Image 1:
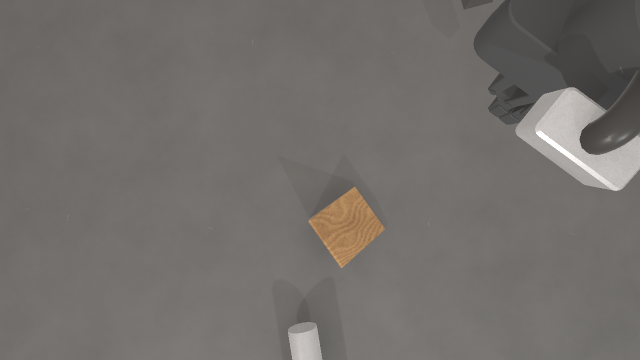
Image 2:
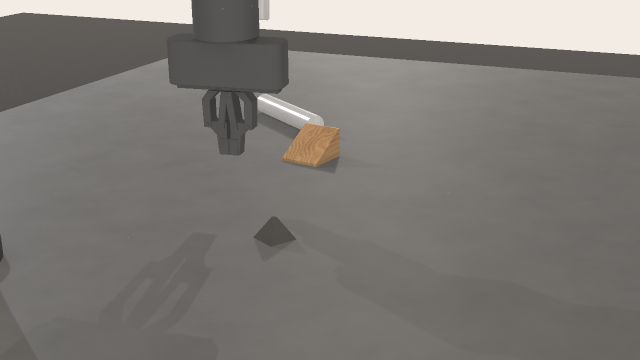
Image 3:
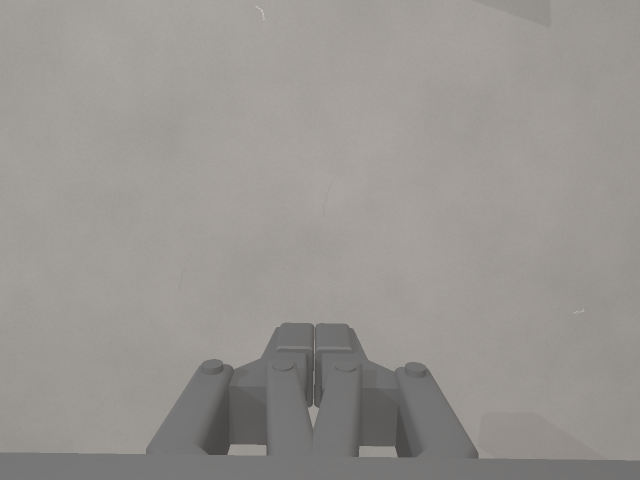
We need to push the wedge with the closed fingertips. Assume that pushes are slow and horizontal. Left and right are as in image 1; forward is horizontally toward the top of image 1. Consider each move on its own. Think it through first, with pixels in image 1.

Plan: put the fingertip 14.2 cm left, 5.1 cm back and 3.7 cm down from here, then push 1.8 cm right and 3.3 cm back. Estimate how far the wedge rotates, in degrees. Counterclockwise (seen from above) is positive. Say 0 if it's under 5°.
Center of mass: (341, 229)
Path: (326, 175) to (347, 213)
Looking along the push, its line passes 1.1 cm left of the center of mass.
Pushing on the left turns it clockwise.
Answer: -26

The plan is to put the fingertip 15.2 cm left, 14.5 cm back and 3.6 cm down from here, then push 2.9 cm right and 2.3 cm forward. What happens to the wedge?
Center of mass: (341, 229)
Path: (314, 282) to (347, 256)
Looking along the push, its line passes 2.2 cm right of the center of mass.
Pushing on the right turns it counterclockwise.
Answer: It slides, and turns counterclockwise by about 20° (seen from above).

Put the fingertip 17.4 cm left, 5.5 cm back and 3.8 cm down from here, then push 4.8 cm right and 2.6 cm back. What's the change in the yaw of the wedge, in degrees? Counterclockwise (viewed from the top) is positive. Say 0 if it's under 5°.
Center of mass: (341, 229)
Path: (290, 180) to (343, 208)
Looking along the push, its line passes 1.7 cm left of the center of mass.
Pushing on the left turns it clockwise.
Answer: -26
